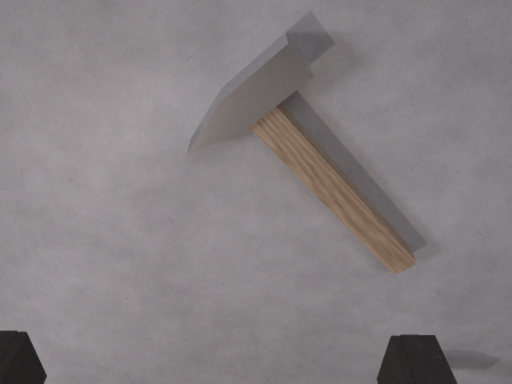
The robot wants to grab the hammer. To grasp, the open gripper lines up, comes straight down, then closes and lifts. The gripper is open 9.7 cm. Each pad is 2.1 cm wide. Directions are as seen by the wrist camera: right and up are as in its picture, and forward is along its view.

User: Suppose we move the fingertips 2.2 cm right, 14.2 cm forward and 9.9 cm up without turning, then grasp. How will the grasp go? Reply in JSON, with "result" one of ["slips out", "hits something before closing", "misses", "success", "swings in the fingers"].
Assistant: {"result": "success"}

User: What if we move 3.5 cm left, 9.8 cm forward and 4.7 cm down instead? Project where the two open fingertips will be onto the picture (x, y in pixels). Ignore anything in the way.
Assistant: (67, 372) and (257, 374)

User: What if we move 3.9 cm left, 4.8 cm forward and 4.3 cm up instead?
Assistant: (0, 196) and (247, 200)
